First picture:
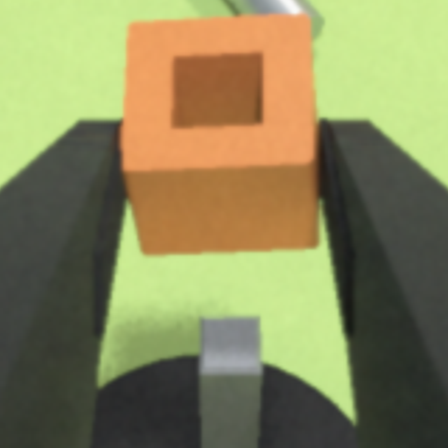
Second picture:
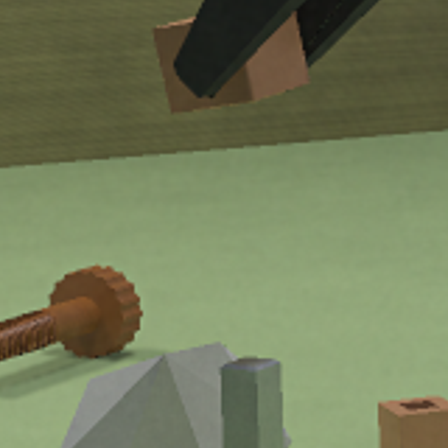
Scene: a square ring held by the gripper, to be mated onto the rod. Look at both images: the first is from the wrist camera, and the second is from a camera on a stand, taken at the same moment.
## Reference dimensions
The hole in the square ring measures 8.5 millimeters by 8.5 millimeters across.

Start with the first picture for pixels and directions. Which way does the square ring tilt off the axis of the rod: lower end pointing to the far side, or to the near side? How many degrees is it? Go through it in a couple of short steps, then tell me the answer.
Lower end at x=230, y=179
10 mm back along its center line: x=221, y=119
If it were straight, that would be at x=231, y=133
The difference has a component of 15.1 px to the far side
At about 9.48 px/mm, that's 15.1 / 9.48 = 1.6 mm
Its back end leans asin(1.6 / 10) = 9° that way, so its lower end points to the near side
Answer: 9° to the near side
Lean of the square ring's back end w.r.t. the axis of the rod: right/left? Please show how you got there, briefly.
Lower end at x=230, y=179
10 mm back along its center line: x=221, y=119
If it were straight, that would be at x=231, y=133
The difference has a component of 9.3 px left
At about 10.64 px/mm, that's 9.3 / 10.64 = 0.9 mm
Its back end leans asin(0.9 / 10) = 5° that way, so its lower end points right
Answer: left
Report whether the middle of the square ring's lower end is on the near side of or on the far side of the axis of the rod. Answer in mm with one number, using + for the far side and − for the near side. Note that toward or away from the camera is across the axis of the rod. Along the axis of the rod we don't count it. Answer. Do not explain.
0.0
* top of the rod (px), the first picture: x=230, y=342
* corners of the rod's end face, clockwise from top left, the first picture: x=204, y=318, x=255, y=318, x=256, y=366, x=204, y=366
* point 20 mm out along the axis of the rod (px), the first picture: x=231, y=278
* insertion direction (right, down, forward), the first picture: [0.00, 0.46, 0.89]
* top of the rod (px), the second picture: x=250, y=361
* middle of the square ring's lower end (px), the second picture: x=241, y=98
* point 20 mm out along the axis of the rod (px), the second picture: x=246, y=246
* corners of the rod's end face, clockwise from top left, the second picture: x=225, y=363, x=246, y=356, x=275, y=359, x=255, y=366
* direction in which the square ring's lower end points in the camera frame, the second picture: [0.19, 0.97, 0.15]
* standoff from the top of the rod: 45.1 mm
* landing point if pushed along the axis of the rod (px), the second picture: x=250, y=361
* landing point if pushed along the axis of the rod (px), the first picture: x=229, y=342
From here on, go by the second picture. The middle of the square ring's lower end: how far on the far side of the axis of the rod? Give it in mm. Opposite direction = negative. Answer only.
-0.1
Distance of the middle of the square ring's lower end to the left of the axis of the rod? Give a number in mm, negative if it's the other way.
0.1
